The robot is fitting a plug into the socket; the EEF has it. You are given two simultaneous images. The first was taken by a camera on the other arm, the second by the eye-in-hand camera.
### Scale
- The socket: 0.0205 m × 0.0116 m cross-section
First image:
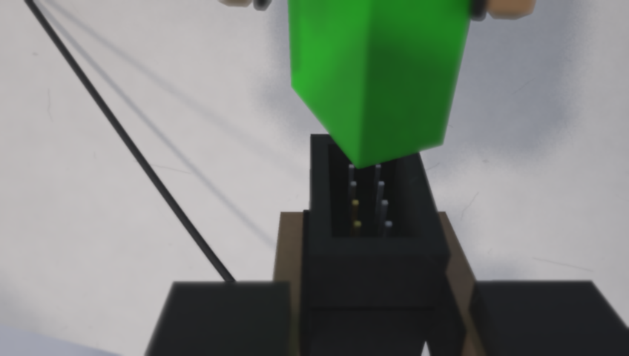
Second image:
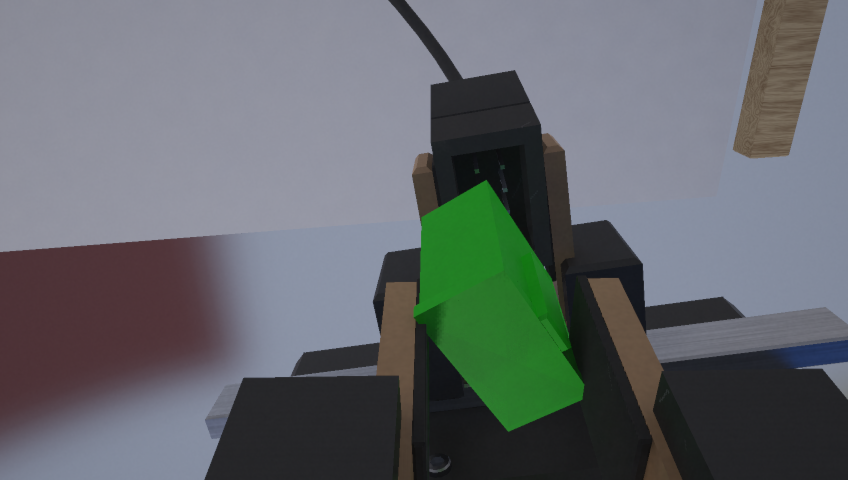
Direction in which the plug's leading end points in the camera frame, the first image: [0.00, 0.77, 0.64]
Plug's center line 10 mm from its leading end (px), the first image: (365, 38)
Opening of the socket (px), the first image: (369, 184)

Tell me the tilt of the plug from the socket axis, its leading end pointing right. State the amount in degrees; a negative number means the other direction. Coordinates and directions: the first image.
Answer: 0
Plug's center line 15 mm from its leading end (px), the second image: (498, 307)

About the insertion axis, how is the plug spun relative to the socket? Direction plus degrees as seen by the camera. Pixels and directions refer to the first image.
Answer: CCW 23°

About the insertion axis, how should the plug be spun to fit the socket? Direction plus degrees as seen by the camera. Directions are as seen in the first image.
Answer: CW 23°
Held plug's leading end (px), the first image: (359, 114)
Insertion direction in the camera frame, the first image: [0.00, 0.77, 0.64]
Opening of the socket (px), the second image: (495, 207)
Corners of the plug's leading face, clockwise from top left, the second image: (421, 216), (486, 179), (551, 277), (489, 308)
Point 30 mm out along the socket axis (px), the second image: (518, 318)

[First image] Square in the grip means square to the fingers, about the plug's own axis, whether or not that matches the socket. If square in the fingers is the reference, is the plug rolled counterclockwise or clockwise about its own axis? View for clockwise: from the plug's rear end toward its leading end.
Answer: Counterclockwise
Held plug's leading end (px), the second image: (488, 247)

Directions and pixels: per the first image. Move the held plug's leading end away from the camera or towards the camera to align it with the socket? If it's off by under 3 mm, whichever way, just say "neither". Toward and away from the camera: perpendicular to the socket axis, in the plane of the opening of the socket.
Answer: neither

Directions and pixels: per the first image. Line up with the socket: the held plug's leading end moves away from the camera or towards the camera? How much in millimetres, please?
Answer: 1 mm away
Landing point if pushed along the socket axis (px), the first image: (354, 186)
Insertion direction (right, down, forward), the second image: [0.01, -0.50, 0.86]
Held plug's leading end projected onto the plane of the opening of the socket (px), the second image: (482, 210)

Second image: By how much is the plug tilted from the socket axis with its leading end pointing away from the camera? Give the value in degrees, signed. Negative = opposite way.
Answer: 0
